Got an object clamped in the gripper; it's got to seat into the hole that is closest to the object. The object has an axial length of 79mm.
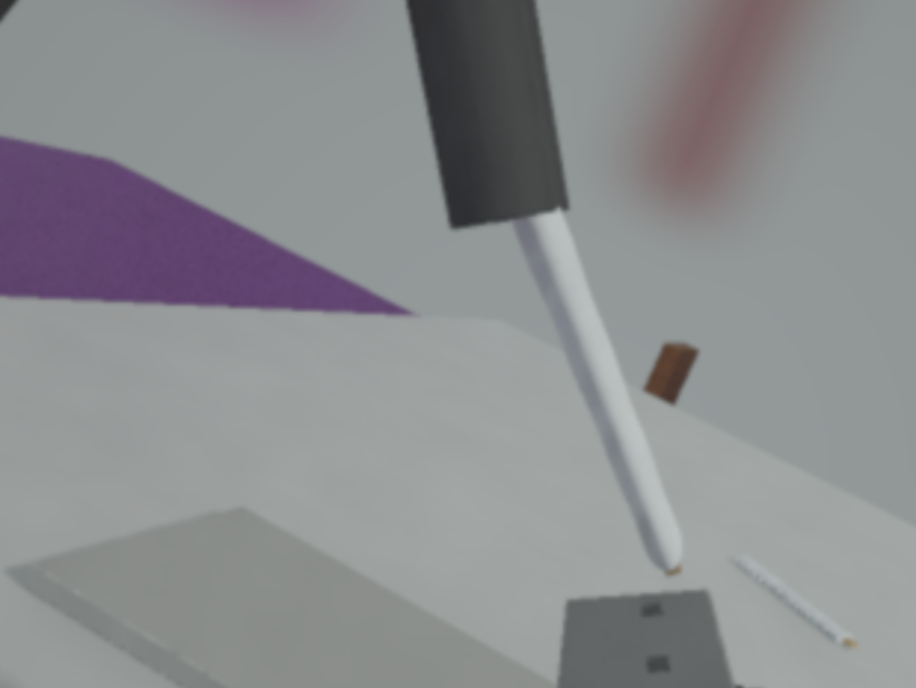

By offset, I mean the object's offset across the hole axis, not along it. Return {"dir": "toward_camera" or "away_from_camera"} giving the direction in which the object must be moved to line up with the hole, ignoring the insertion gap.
{"dir": "toward_camera"}
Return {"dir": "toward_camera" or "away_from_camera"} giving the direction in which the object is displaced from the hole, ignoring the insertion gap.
{"dir": "away_from_camera"}
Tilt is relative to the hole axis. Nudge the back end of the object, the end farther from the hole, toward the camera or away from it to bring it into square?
Away from it
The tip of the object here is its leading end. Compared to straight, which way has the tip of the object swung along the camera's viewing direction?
Away from the camera
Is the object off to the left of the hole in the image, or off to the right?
It's off to the right.
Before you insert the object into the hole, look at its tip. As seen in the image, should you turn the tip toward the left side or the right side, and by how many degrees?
The left side, 12 degrees
